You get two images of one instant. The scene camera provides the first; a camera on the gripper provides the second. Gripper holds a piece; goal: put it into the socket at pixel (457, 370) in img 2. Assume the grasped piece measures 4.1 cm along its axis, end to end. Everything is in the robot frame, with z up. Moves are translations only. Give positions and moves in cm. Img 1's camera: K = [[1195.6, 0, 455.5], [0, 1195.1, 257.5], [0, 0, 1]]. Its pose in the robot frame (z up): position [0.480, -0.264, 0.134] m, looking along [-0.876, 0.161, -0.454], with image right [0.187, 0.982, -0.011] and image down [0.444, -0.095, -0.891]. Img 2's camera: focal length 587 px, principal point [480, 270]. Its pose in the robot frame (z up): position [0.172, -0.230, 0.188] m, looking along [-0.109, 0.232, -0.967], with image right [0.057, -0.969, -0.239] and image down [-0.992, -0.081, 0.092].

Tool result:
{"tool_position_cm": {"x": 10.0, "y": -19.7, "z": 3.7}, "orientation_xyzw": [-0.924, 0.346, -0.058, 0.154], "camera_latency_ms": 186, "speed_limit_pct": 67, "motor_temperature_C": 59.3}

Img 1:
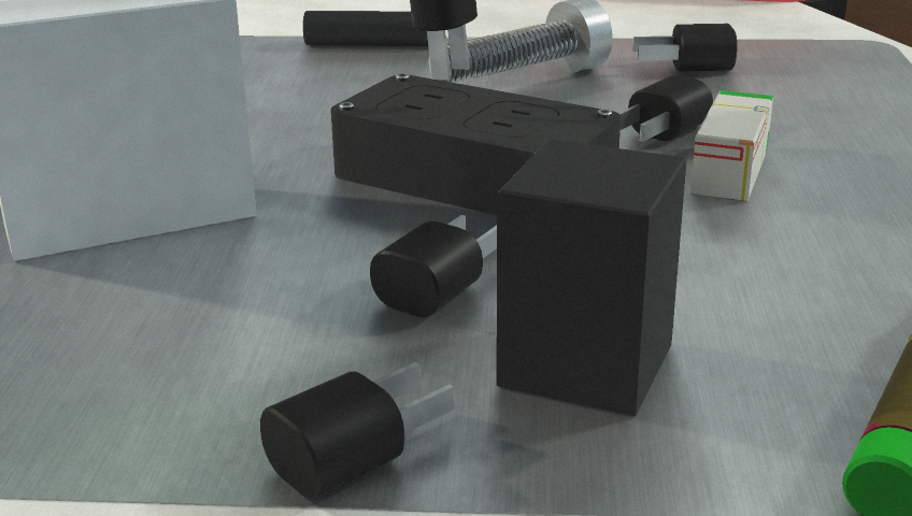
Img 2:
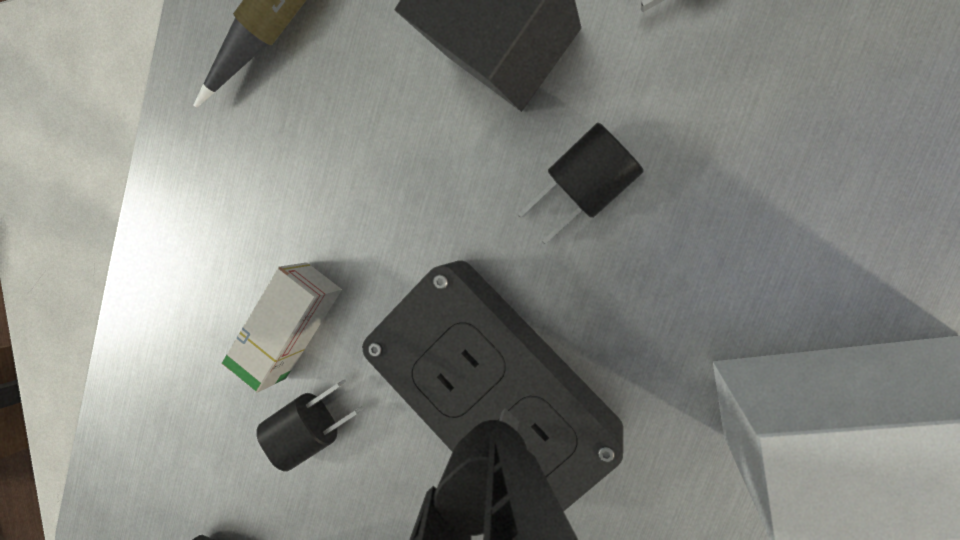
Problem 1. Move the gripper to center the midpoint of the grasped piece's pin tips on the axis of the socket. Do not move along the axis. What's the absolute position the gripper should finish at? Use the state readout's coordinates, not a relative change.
{"x": 11.4, "y": -18.0, "z": 3.7}

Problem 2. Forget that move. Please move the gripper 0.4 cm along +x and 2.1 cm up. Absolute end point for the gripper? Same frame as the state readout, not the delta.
{"x": 10.4, "y": -19.7, "z": 5.8}
